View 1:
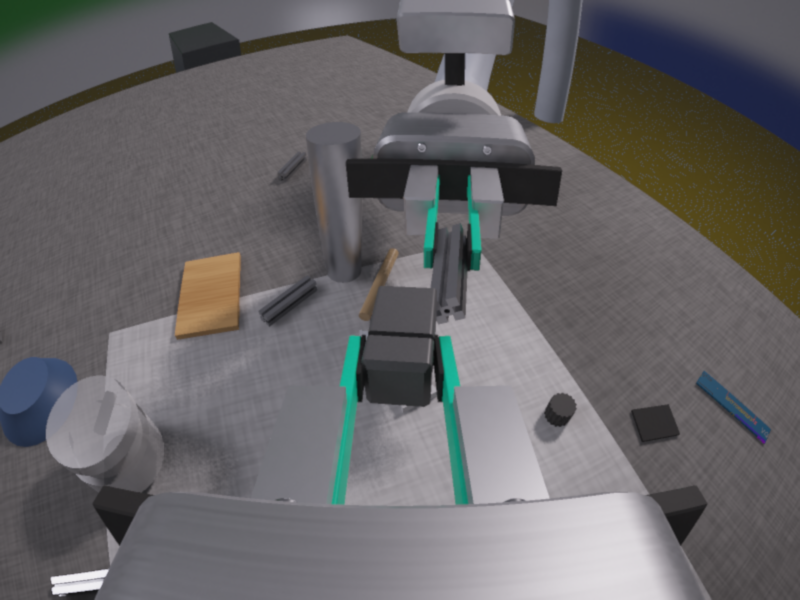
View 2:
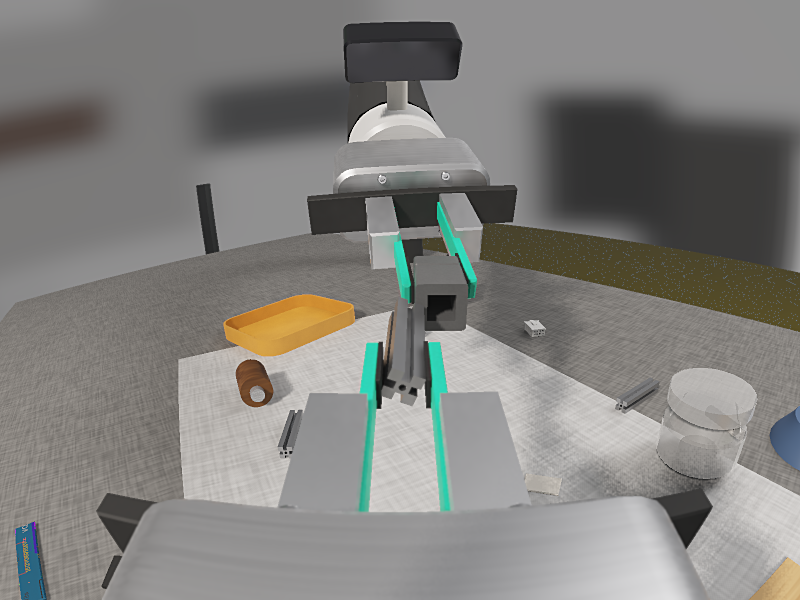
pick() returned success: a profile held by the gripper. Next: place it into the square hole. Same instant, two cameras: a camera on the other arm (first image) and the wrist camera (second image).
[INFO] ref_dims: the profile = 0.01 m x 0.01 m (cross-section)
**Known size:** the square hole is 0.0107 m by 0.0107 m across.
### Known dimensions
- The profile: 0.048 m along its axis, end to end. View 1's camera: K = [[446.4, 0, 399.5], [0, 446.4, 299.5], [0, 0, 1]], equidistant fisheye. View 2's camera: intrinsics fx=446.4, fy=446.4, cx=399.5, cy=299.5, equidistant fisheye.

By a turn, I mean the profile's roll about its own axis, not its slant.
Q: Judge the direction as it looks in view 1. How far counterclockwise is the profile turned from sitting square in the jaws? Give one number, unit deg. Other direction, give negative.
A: 22.0
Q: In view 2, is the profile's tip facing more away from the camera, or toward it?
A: away
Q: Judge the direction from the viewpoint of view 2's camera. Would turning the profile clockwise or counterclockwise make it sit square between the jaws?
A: counterclockwise
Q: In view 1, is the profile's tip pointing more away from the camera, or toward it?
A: toward
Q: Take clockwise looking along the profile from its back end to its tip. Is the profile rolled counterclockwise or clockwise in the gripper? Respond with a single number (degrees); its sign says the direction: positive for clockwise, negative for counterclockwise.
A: 22.0
